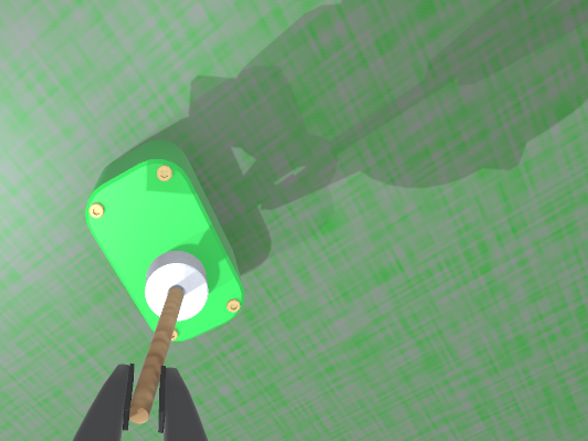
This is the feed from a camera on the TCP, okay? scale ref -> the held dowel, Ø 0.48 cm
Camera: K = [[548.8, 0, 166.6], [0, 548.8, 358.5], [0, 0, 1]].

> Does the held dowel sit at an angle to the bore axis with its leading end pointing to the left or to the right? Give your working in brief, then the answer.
Leading end at x=175, y=294
50 mm back along its center line: x=143, y=397
If it were straight, that would be at x=177, y=389
The difference has a component of 34.3 px to the left
At about 4.45 px/mm, that's 34.3 / 4.45 = 7.7 mm
Its tail end leans asin(7.7 / 50) = 9° that way, so its leading end points to the right
Final answer: Right

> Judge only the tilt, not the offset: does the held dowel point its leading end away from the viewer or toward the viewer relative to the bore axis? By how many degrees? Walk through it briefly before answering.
Leading end at x=175, y=294
50 mm back along its center line: x=143, y=397
If it were straight, that would be at x=177, y=389
The difference has a component of 9.4 px away from the viewer
At about 3.66 px/mm, that's 9.4 / 3.66 = 2.6 mm
Its tail end leans asin(2.6 / 50) = 3° that way, so its leading end points toward the viewer
Final answer: Toward, 3°

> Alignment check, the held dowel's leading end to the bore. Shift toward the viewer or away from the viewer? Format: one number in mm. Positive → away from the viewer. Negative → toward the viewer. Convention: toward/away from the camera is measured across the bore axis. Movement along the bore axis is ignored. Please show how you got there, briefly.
Leading end at x=175, y=294, bore at x=176, y=293
Gap along the axis ≈ 2.1 mm
Pushed straight in, it lands at x=175, y=292
Its miss has a component of 1.4 px toward the viewer
Scale that way ≈ 3.02 px/mm
Offset = 1.4 / 3.02 = 0.5 mm
Final answer: 0.5
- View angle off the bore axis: 25°
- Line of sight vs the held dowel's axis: 29°
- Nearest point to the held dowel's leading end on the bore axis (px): x=176, y=296
